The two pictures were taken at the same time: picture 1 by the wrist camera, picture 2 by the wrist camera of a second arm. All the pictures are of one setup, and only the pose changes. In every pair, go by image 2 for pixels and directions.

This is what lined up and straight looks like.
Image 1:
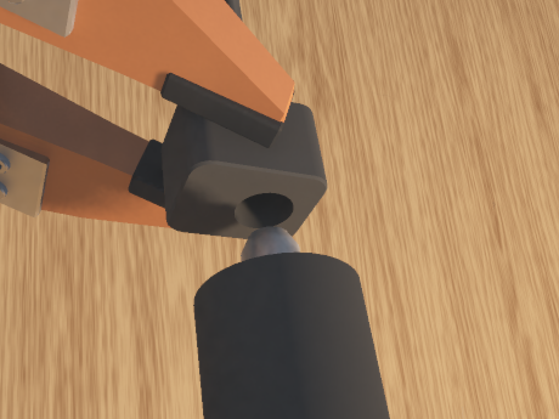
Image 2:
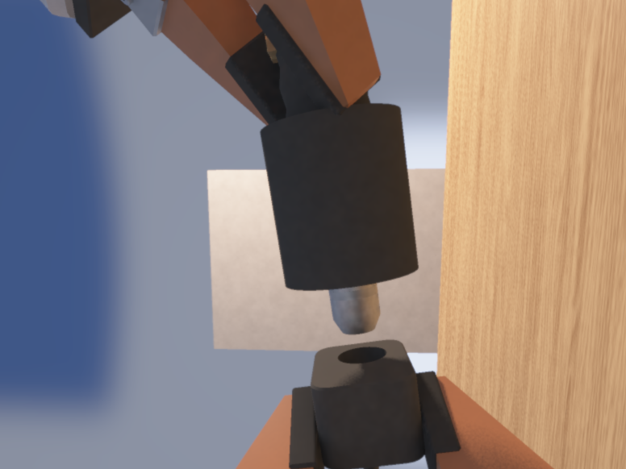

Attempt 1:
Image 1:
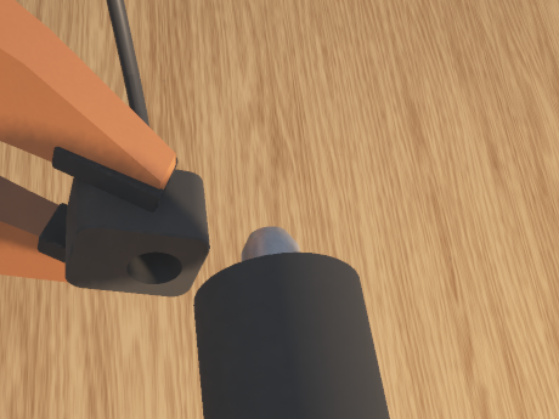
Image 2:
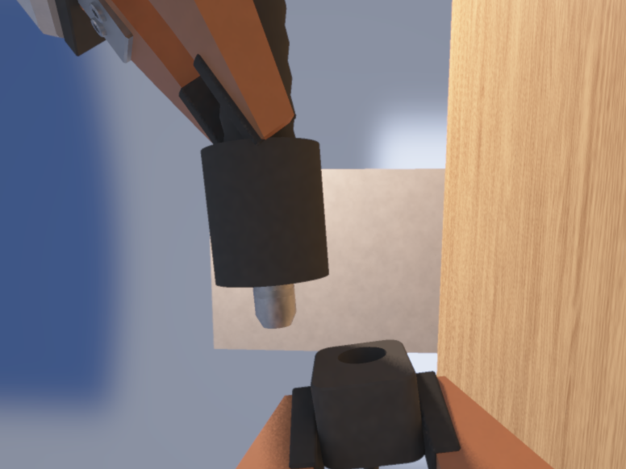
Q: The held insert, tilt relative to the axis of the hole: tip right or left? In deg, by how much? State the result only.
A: Left, 4.2°
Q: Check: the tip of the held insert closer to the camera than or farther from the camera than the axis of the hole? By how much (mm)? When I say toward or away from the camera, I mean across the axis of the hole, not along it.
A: Farther, 16.2 mm
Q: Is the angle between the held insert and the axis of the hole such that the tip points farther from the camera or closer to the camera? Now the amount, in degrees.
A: Closer, 1.2°
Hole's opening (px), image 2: [362, 354]
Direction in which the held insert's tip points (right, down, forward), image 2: [0.08, 0.99, 0.15]

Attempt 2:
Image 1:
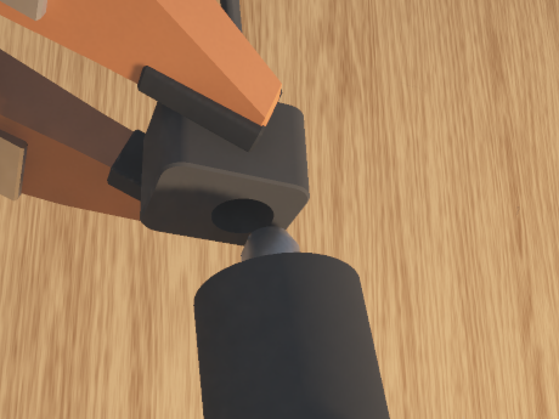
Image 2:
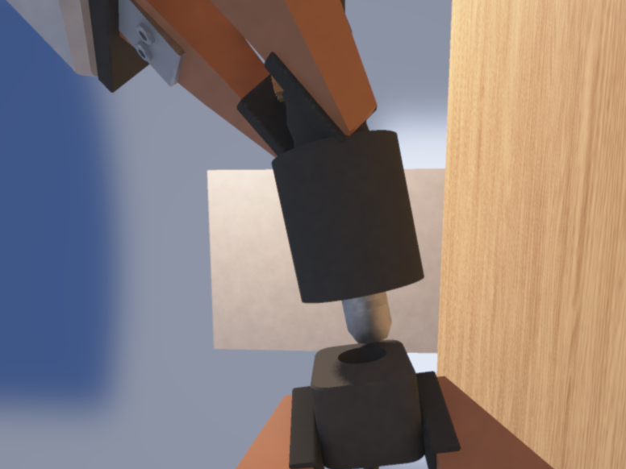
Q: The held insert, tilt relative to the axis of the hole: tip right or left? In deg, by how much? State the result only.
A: Right, 3.8°
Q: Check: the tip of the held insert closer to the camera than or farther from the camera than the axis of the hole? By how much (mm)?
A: Farther, 5.6 mm
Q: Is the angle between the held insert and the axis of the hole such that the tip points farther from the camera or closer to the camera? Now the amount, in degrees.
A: Closer, 4.0°
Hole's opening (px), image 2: [362, 354]
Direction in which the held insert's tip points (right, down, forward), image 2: [0.21, 0.97, 0.10]

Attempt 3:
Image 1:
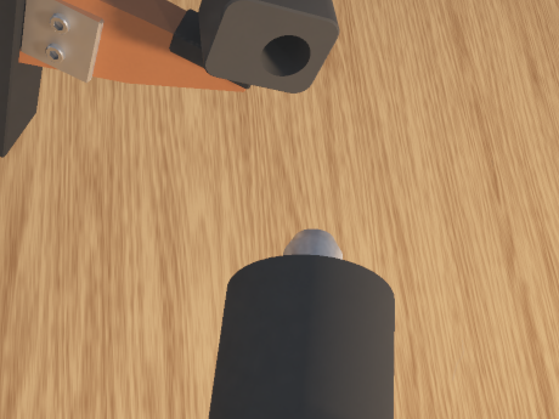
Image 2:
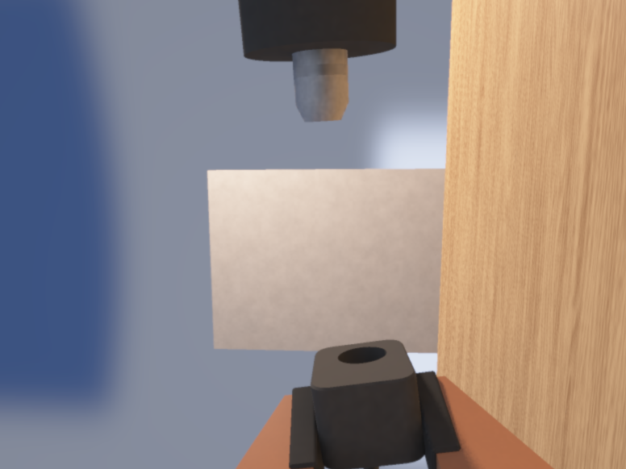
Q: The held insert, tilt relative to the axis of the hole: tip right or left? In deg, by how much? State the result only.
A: Left, 5.7°
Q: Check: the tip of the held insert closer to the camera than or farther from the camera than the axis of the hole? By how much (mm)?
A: Closer, 1.9 mm
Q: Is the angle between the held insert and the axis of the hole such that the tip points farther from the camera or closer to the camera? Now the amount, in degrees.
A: Farther, 10.8°
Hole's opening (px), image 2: [362, 354]
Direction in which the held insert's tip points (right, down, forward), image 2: [0.06, 0.93, 0.36]

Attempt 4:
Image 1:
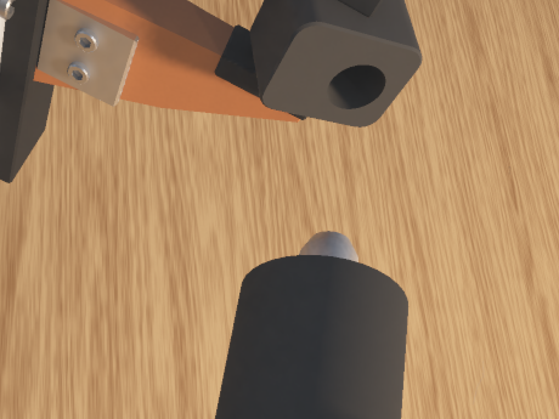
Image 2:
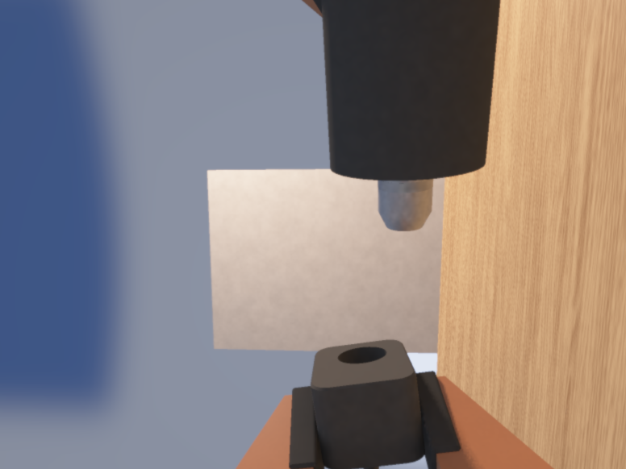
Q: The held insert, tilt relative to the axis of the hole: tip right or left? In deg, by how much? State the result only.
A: Left, 6.2°
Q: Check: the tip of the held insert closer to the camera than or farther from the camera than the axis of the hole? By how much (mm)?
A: Closer, 3.1 mm
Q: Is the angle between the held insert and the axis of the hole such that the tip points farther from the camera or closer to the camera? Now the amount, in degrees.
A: Farther, 14.8°
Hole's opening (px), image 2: [362, 354]
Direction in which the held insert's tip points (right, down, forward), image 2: [0.07, 0.90, 0.43]
